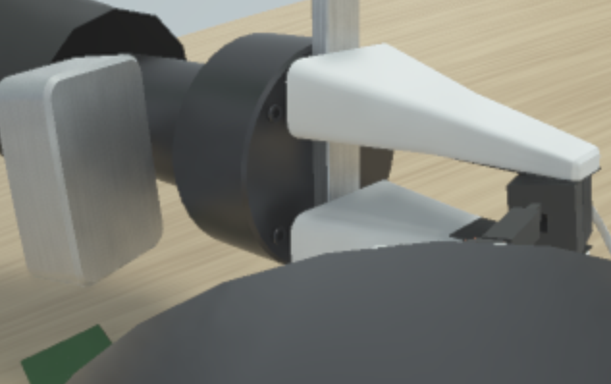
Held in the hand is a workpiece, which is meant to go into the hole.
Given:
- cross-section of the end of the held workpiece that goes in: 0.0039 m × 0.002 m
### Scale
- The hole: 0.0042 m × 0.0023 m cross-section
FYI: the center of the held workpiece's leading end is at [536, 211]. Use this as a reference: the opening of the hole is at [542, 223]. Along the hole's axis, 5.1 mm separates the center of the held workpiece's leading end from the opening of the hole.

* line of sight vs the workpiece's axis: 22°
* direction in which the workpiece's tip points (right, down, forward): [0.43, -0.25, 0.87]
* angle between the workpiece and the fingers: 23°
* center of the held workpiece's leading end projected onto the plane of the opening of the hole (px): [541, 205]
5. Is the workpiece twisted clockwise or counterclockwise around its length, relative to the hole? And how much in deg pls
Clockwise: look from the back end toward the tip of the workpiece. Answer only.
clockwise, 3°
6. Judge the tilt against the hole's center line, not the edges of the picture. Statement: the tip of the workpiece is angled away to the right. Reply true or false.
true
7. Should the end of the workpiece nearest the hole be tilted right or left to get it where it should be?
left
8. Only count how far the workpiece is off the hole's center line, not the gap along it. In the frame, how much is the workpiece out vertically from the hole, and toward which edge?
4.2 mm, toward the top edge
